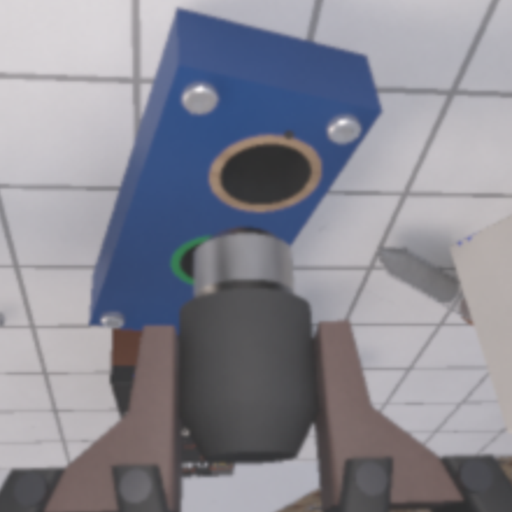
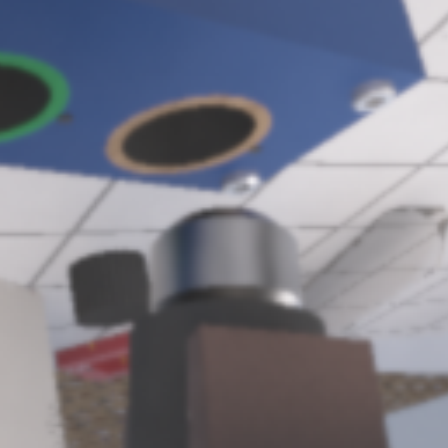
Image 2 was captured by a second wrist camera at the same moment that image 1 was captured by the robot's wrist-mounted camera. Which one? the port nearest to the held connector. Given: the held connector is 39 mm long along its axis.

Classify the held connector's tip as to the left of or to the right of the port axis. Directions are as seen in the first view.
left

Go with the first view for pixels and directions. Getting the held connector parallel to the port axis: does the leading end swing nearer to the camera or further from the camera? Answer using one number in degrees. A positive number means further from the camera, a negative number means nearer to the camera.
11

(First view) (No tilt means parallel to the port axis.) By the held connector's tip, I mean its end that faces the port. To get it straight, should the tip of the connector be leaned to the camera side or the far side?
Lean it 11° to the far side.
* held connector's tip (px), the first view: (242, 242)
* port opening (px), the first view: (265, 175)
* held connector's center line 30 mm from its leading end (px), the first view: (248, 401)
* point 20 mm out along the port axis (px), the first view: (275, 256)
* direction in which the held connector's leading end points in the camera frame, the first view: [-0.03, -0.90, 0.44]
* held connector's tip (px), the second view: (223, 229)
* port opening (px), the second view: (189, 137)
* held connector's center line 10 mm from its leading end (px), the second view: (226, 303)
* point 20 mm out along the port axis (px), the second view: (218, 274)
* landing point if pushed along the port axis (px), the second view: (199, 117)
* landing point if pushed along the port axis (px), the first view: (236, 178)

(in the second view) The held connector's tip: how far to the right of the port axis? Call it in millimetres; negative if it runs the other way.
1.9

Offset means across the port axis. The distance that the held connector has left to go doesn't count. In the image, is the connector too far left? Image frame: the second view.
No
